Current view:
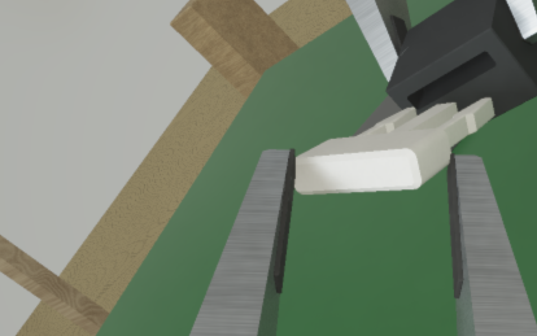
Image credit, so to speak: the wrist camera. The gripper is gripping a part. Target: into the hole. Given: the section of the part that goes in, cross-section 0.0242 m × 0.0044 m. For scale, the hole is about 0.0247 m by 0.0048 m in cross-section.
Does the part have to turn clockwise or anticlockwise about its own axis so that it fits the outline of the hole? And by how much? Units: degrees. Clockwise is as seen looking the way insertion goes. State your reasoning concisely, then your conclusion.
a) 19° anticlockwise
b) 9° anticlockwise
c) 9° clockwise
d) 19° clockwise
Across its leading end, its midline runs from (447, 102) to (450, 121)
Matched to the hole, that would run from (444, 103) to (453, 120)
So it's rolled about 19° clockwise
Final answer: a

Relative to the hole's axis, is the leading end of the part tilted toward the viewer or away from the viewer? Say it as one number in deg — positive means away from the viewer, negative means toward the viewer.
14

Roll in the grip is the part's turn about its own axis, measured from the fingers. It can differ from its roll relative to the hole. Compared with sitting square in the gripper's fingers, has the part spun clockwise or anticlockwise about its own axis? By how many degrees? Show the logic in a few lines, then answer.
Across its leading end, its midline runs from (447, 102) to (450, 121)
Square in the fingers, that would run from (449, 103) to (448, 121)
So it's rolled about 17° anticlockwise
Final answer: 17° anticlockwise

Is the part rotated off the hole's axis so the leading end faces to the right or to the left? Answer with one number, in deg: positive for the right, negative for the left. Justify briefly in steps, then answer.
Leading end at (448, 112)
30 mm back along its center line: (384, 152)
If it were straight, that would be at (428, 199)
The difference has a component of 53.4 px to the left
At about 5.1 px/mm, that's 53.4 / 5.1 = 10.5 mm
Its tail end leans asin(10.5 / 30) = 20° that way, so its leading end points to the right
Final answer: 20

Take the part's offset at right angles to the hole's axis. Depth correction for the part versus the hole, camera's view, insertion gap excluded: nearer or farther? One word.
farther

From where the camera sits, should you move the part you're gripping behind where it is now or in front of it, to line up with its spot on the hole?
Behind

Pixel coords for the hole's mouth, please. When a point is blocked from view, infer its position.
(450, 81)

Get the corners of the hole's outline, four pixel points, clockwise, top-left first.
(405, 97), (486, 50), (497, 65), (417, 110)

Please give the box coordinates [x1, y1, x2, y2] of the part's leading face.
[406, 97, 494, 125]

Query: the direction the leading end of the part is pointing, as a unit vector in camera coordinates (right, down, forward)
[0.51, -0.33, 0.80]

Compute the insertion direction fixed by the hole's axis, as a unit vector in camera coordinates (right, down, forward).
[0.22, -0.63, 0.74]

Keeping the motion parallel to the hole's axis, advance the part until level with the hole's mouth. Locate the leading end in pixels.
(457, 77)

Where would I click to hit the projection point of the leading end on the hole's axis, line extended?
(441, 116)
